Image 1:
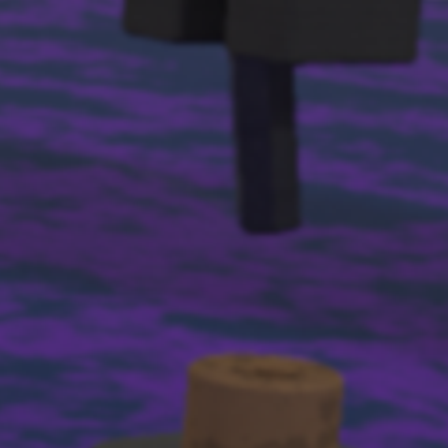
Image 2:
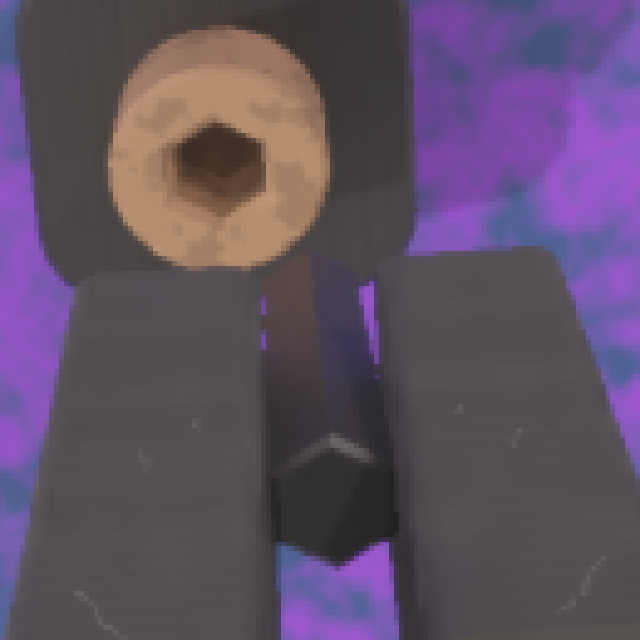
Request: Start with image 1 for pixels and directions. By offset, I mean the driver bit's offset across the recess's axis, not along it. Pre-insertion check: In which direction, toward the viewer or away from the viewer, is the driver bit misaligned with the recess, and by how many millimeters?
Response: Away from the viewer, 6 mm
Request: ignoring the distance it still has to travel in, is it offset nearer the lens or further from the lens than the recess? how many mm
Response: further from the lens, 6 mm
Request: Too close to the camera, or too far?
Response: Too far.
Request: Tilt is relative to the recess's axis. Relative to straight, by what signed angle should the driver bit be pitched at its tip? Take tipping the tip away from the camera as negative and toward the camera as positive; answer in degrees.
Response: +5°
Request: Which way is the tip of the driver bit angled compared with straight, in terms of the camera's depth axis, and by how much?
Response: Away from the camera, 5°
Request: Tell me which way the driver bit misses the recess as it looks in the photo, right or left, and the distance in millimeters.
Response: Left, 1 millimeter
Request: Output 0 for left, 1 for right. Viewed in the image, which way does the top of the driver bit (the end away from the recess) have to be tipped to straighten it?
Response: 1
